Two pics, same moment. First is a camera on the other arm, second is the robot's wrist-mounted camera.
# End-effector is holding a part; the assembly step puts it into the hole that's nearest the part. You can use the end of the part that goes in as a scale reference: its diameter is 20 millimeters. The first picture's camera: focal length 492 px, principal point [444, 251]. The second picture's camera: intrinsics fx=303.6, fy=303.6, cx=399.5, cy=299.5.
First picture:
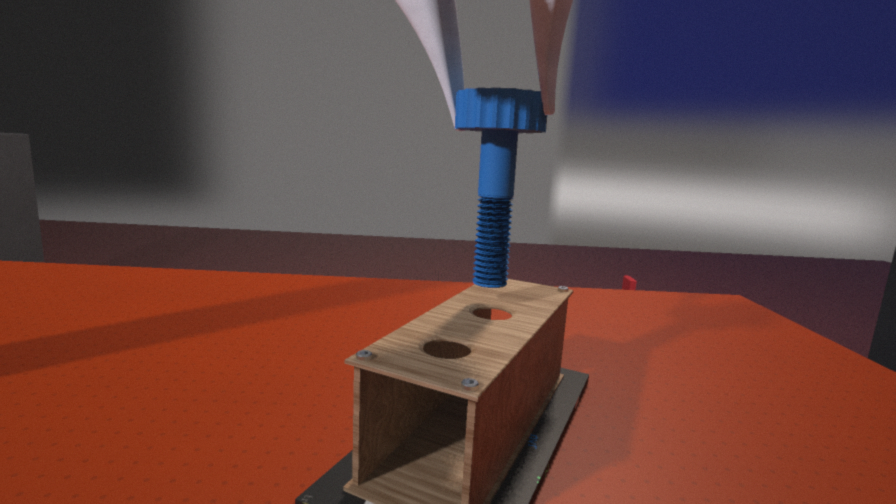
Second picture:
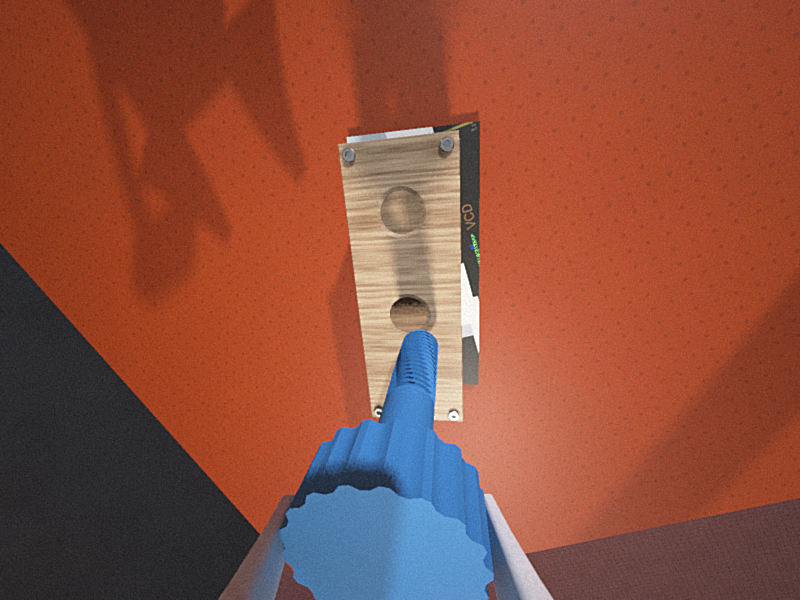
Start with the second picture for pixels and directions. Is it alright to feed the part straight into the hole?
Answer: Not yet. Move the part 11 mm to the left and 10 mm toward the viewer. Then push it straight in.
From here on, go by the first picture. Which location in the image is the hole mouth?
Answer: [492, 311]
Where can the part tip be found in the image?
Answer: [489, 283]
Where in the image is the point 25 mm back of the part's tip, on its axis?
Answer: [492, 239]
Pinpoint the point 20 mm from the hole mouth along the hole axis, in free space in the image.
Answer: [495, 275]
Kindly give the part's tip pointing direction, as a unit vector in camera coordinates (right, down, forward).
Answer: [-0.05, 0.98, 0.19]
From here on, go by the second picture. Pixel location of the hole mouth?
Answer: [408, 315]
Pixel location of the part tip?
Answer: [420, 345]
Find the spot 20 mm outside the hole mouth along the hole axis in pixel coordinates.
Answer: [402, 330]
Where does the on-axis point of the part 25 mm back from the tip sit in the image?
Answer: [415, 371]
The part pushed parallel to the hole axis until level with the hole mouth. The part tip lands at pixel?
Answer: [422, 336]
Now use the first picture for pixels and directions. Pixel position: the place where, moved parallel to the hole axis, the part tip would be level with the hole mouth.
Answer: [488, 303]
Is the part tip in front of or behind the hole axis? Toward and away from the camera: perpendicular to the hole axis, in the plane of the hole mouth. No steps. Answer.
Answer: Behind
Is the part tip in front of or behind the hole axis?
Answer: Behind
